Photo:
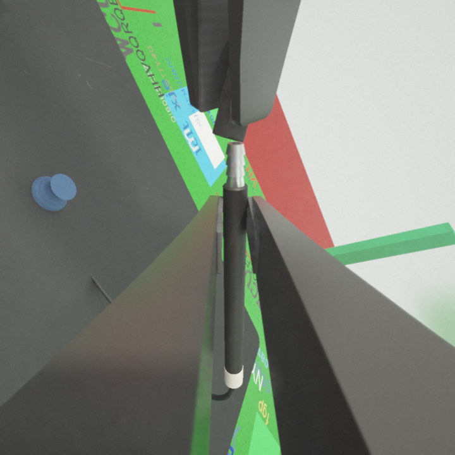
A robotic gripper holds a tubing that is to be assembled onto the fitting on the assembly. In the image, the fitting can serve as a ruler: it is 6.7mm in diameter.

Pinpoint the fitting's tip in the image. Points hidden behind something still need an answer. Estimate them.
(235,143)
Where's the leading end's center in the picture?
(227,137)
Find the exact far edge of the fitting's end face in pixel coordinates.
(235,141)
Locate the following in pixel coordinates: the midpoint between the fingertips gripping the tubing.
(230,113)
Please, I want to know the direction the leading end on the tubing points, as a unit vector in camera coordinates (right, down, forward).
[-0.26, 0.94, 0.21]
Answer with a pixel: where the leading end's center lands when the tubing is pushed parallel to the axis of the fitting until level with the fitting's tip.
(227,145)
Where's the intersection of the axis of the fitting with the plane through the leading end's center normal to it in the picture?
(235,135)
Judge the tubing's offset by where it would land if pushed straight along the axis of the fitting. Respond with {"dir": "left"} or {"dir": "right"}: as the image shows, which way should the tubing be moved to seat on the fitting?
{"dir": "right"}
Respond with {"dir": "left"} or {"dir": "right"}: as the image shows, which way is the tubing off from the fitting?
{"dir": "left"}
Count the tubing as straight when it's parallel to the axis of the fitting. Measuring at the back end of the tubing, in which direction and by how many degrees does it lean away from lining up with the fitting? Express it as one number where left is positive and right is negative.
-15°
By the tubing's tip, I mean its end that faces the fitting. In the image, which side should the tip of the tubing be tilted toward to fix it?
Right
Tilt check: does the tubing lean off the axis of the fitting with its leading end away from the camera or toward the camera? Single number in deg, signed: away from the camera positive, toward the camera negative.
-16
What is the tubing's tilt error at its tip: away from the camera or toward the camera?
The tip is off by 16° toward the camera.
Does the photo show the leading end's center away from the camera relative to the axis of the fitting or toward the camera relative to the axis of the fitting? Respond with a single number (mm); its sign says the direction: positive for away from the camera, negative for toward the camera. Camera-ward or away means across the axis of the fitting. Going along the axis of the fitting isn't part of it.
-3.2
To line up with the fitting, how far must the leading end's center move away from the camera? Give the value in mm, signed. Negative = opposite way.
3.2
